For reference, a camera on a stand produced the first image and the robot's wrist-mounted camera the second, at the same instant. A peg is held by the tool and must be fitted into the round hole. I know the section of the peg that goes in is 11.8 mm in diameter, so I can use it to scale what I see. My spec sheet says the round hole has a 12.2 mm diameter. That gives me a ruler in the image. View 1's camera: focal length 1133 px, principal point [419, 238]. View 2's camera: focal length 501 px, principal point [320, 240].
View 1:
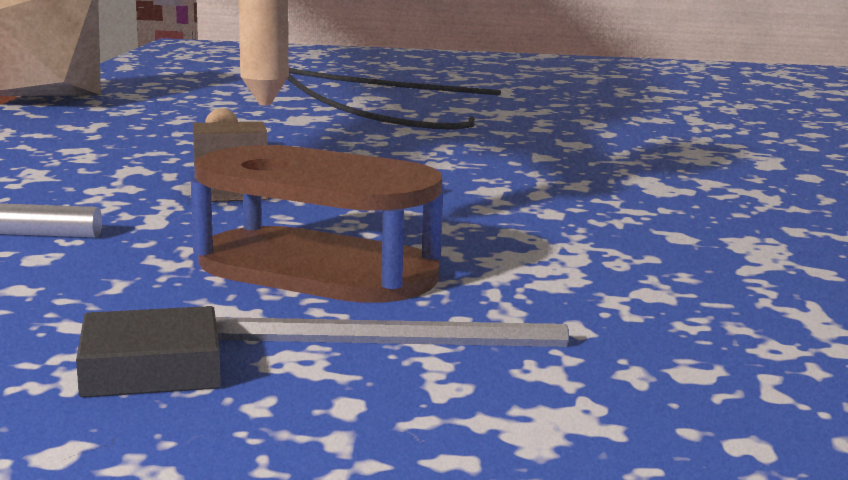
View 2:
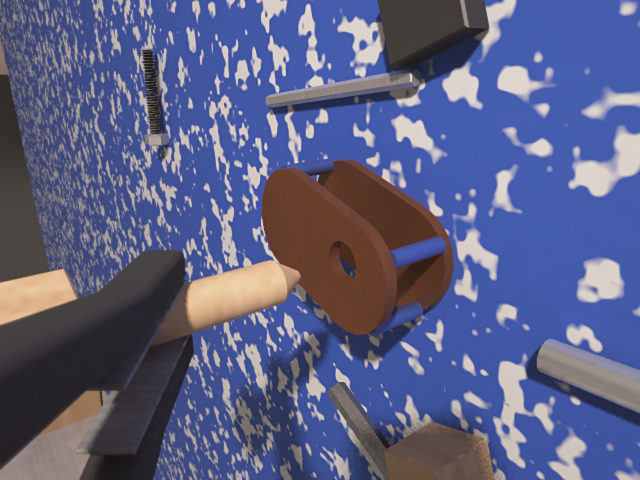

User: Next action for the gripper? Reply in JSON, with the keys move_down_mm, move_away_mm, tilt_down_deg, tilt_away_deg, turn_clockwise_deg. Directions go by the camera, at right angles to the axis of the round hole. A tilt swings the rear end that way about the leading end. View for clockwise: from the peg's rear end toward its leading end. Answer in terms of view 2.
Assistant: {"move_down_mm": -0.1, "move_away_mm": -0.2, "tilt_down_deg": 0, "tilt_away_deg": 0, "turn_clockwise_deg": 0}
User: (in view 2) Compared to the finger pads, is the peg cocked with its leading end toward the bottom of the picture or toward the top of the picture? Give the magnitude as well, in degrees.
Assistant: 0.0 deg
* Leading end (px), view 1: [265, 104]
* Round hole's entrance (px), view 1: [265, 164]
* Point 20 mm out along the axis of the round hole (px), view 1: [264, 85]
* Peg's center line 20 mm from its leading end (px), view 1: [263, 22]
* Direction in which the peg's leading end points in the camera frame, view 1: [-0.02, 0.95, 0.31]
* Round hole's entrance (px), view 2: [342, 261]
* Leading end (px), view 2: [297, 275]
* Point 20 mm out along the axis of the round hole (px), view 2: [283, 279]
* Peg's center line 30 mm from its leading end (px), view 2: [191, 307]
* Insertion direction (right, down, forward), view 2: [0.80, -0.21, 0.56]
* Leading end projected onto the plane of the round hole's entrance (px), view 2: [341, 262]
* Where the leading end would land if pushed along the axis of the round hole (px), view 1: [266, 164]
